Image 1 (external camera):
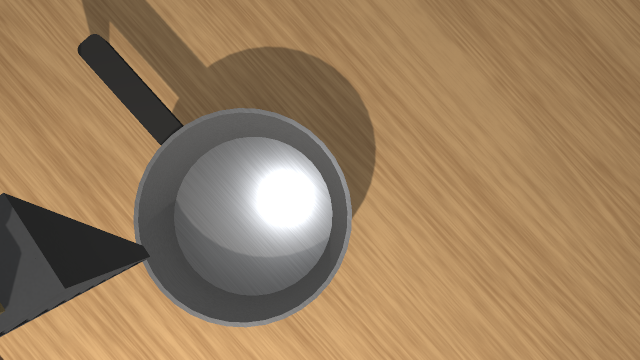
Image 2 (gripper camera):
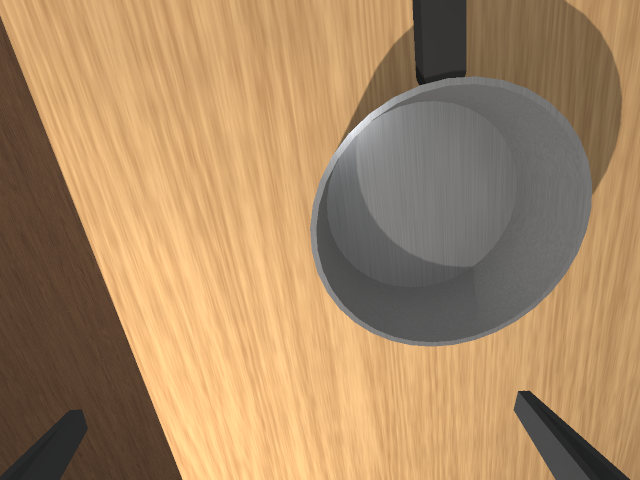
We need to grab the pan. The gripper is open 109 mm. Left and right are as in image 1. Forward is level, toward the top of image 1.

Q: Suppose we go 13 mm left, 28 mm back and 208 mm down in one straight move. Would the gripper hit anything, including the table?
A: Yes.
